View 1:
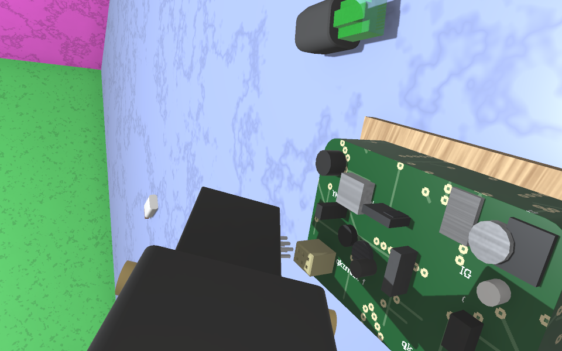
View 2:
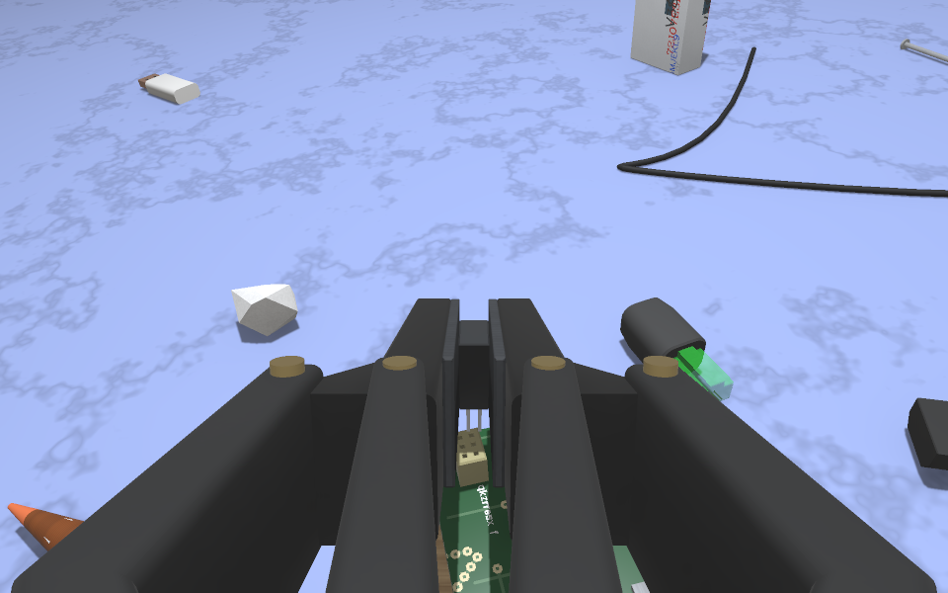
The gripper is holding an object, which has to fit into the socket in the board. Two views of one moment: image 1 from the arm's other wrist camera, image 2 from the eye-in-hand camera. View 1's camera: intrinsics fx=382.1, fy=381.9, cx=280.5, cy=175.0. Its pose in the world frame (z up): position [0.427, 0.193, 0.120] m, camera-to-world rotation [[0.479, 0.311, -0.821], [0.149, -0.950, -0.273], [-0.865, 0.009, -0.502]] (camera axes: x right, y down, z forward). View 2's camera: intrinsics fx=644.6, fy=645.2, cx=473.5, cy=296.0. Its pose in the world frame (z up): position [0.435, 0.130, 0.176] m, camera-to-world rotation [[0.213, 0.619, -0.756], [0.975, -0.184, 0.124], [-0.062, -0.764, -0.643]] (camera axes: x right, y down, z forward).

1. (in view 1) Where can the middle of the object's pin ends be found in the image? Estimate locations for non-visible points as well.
(288, 247)
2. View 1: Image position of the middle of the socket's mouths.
(302, 258)
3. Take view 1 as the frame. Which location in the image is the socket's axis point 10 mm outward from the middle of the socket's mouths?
(271, 263)
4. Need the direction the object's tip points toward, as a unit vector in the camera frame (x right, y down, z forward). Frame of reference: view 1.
[0.90, 0.11, 0.42]
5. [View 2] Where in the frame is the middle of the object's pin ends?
(473, 422)
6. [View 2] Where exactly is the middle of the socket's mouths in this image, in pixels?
(467, 445)
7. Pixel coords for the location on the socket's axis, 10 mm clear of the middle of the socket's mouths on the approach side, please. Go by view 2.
(464, 416)
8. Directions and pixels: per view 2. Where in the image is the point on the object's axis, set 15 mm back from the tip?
(473, 369)
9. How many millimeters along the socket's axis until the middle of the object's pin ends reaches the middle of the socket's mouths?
3.0 mm
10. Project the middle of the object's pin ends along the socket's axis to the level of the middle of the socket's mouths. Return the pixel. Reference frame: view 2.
(474, 430)
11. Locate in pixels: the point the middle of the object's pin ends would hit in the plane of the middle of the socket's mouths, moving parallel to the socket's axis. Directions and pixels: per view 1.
(297, 246)
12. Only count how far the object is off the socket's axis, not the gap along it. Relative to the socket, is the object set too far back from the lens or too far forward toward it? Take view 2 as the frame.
Too far back from the lens, 3.7 mm.
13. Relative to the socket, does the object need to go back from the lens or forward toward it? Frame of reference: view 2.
Forward toward the lens, 3.7 mm.
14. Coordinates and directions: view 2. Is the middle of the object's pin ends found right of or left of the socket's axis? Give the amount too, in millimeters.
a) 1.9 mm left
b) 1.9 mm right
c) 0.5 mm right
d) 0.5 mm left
b
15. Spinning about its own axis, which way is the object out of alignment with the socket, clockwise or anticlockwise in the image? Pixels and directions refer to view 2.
It's out clockwise.
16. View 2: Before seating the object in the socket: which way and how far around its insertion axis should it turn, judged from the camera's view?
counterclockwise 12°
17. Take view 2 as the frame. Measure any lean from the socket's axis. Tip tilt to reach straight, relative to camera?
8° away from the camera.
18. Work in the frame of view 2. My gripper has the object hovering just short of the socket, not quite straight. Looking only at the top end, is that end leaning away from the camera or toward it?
Away from the camera.
